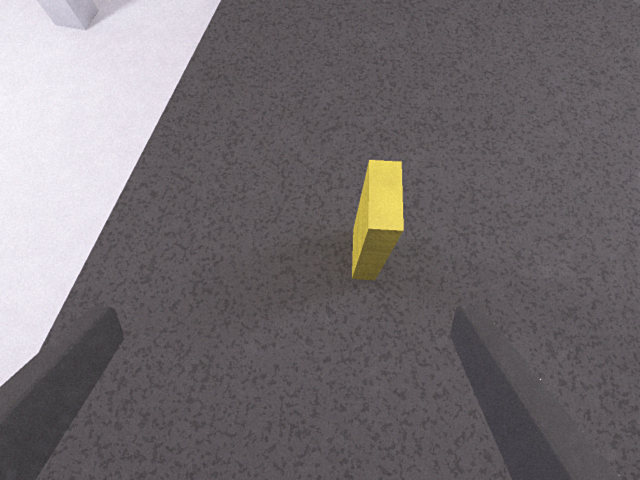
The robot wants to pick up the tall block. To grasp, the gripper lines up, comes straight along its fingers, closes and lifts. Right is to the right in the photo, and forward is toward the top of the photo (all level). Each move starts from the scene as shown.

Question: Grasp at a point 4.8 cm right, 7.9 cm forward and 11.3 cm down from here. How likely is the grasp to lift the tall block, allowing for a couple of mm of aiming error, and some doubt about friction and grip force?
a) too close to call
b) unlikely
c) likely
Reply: c

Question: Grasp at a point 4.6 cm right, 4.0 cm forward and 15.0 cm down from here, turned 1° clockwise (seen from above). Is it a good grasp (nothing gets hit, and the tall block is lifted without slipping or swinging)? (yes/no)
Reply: no

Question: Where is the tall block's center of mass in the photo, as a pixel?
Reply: (372, 229)

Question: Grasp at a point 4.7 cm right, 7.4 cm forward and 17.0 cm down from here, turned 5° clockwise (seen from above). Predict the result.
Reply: A finger hits the table on the way in.

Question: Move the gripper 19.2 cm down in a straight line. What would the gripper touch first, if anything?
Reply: The table

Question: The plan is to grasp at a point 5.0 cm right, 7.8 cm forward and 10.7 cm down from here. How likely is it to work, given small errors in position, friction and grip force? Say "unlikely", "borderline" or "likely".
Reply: likely

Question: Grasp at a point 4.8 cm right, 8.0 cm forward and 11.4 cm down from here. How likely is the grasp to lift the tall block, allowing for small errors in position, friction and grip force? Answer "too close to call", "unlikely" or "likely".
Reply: likely

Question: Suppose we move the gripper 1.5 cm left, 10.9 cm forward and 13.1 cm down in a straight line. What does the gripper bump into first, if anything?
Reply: The tall block

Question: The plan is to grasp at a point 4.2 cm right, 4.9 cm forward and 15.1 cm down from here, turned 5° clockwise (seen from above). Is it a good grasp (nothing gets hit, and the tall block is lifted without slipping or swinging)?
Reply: No
